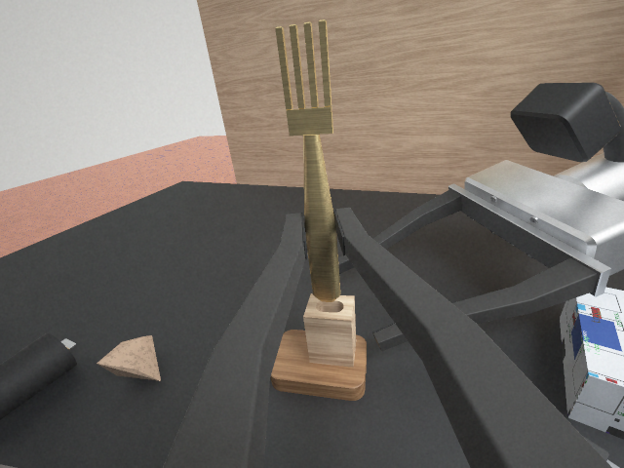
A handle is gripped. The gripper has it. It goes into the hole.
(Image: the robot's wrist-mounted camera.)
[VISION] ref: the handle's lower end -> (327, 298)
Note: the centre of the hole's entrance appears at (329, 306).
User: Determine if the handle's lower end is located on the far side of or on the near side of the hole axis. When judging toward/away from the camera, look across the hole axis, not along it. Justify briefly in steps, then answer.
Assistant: Lower end at (327, 298), hole at (329, 306)
Gap along the axis ≈ 9.0 mm
Pushed straight in, it lands at (328, 311)
Its miss has a component of 4.9 px to the near side
Scale that way ≈ 1.19 px/mm
Offset = 4.9 / 1.19 = 4.1 mm
Answer: Near side

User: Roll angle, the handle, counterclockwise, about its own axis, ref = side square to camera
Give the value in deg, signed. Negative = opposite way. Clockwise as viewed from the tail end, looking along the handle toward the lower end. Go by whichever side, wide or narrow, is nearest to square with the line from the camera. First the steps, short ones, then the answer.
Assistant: Across its lower end, its midline runs from (319, 298) to (335, 299)
Square to the camera, that would run from (319, 299) to (335, 297)
So it's rolled about 16° clockwise
Answer: -16

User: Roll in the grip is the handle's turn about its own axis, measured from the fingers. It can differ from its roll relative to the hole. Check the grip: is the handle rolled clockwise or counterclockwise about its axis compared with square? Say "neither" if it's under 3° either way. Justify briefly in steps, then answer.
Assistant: Across its lower end, its midline runs from (319, 298) to (335, 299)
Square in the fingers, that would run from (319, 299) to (335, 297)
So it's rolled about 18° clockwise
Answer: Clockwise

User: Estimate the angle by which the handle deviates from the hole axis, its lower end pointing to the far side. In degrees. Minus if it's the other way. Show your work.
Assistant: Lower end at (327, 298)
50 mm back along its center line: (319, 217)
If it were straight, that would be at (319, 216)
The difference has a component of 0.9 px to the near side
At about 0.86 px/mm, that's 0.9 / 0.86 = 1.0 mm
Its tail end leans asin(1.0 / 50) = 1° that way, so its lower end points to the far side
Answer: 1

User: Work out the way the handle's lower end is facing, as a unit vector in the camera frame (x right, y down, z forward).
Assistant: [0.10, 0.87, 0.48]

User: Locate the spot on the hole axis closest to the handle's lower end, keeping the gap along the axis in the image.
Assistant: (328, 293)
